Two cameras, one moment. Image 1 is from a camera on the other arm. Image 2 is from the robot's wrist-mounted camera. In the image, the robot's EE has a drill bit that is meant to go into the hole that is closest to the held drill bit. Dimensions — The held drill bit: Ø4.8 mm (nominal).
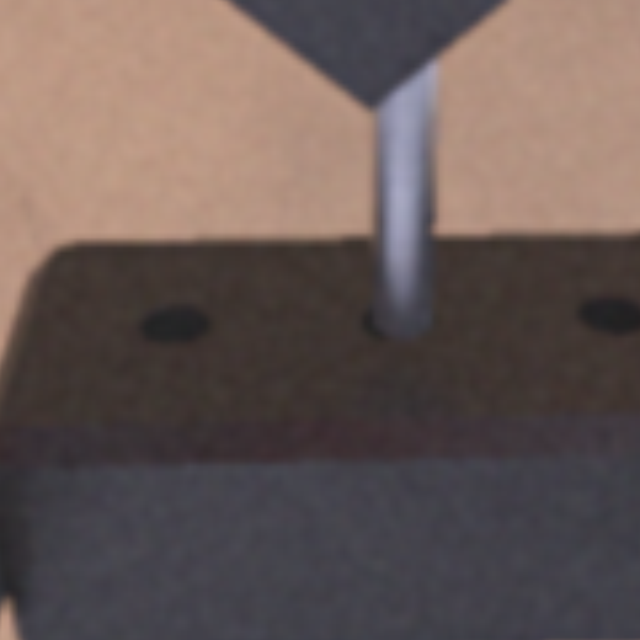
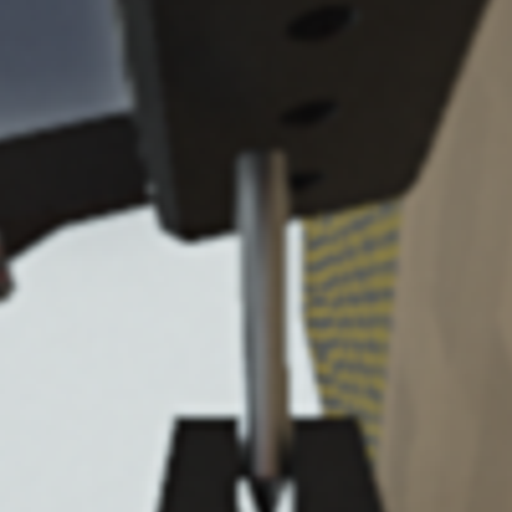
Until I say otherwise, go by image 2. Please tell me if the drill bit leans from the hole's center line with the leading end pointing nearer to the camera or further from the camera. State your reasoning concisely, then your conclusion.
If it were straight, the drill bit would be seen about 69° from end-on
It's seen about 67° from end-on
Its rear end leans 69 - 67 = 2° nearer to the camera, so its leading end points further from the camera
Answer: Further

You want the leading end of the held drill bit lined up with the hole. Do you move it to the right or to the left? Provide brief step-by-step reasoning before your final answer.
Leading end at [263, 155], hole at [308, 115]
Gap along the axis ≈ 3.0 mm
Pushed straight in, it lands at [256, 127]
Its miss has a component of 53.3 px to the left
Scale that way ≈ 10.15 px/mm
Offset = 53.3 / 10.15 = 5.3 mm
Answer: Right

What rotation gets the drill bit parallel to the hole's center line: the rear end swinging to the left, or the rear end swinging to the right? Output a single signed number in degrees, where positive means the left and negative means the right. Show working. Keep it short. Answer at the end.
Leading end at [263, 155]
30 mm back along its center line: [265, 455]
If it were straight, that would be at [336, 448]
The difference has a component of 69.5 px to the left
At about 10.75 px/mm, that's 69.5 / 10.75 = 6.5 mm
Its rear end leans asin(6.5 / 30) = 13° that way, so its leading end points to the right
Answer: -13

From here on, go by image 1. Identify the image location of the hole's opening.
[396, 318]

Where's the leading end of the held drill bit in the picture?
[402, 321]

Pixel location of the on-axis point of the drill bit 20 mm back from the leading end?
[405, 118]

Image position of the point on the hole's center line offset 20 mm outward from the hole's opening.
[398, 97]

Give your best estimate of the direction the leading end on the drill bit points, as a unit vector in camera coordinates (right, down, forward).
[0.01, 0.68, 0.73]

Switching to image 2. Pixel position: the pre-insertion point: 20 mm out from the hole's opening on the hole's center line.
[357, 304]

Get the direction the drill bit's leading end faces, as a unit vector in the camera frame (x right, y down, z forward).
[0.00, -0.97, 0.25]

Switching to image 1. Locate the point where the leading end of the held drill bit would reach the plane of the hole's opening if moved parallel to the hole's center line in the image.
[402, 352]
